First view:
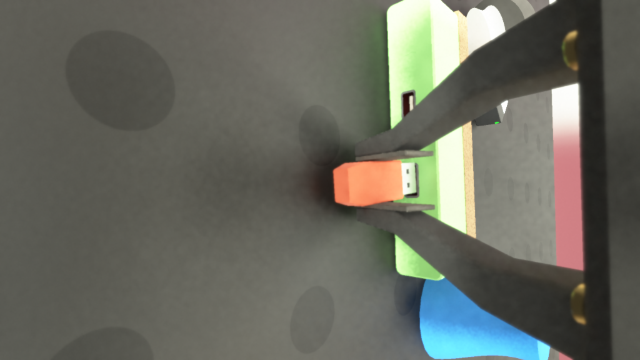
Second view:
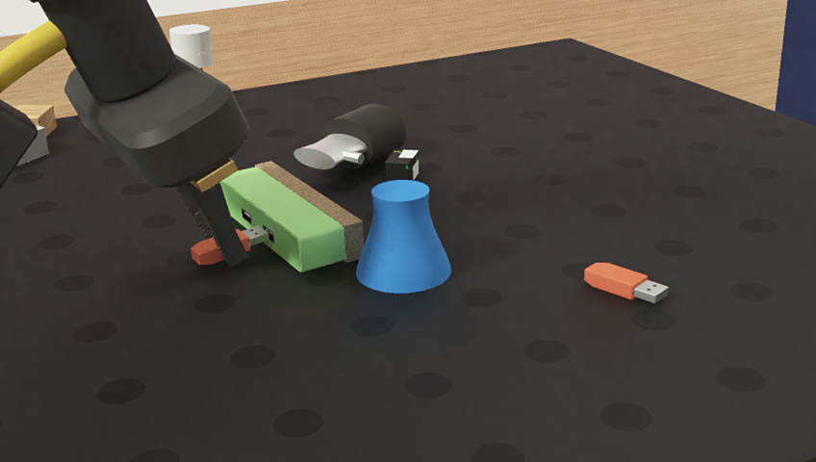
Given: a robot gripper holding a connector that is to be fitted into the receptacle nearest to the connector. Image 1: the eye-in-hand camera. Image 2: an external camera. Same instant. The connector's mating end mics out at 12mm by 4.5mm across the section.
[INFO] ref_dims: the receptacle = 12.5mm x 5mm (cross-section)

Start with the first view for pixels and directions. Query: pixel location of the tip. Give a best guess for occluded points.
(410, 177)
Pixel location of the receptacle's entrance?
(411, 180)
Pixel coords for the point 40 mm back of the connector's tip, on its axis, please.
(343, 185)
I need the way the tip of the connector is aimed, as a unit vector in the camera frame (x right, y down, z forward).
[0.72, -0.07, 0.69]
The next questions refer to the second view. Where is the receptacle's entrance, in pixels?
(268, 233)
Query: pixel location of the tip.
(263, 232)
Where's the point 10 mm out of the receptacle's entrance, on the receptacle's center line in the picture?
(251, 238)
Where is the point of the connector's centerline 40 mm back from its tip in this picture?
(196, 256)
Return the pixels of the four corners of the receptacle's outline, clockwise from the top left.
(263, 225), (272, 233), (273, 241), (264, 234)
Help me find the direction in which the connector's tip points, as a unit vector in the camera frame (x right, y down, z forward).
[0.82, -0.31, 0.49]
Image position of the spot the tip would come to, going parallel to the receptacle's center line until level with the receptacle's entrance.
(267, 231)
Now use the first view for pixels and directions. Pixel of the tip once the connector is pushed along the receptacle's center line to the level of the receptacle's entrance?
(413, 177)
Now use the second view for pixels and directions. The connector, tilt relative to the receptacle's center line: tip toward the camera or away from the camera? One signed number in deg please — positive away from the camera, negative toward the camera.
1
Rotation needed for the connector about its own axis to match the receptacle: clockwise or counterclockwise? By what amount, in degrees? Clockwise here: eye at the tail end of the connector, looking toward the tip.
Counterclockwise, 1 degree
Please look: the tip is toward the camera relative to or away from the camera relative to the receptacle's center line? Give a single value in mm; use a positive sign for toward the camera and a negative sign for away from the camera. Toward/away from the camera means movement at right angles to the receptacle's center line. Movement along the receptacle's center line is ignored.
-0.7
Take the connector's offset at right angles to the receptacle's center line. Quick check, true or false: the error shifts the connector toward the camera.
False
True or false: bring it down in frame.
True
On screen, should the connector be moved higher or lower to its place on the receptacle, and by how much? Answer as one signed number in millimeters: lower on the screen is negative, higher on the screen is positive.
-1.4 mm
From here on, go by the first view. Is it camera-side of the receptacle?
Yes.
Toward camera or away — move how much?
0.9 mm away from the camera.
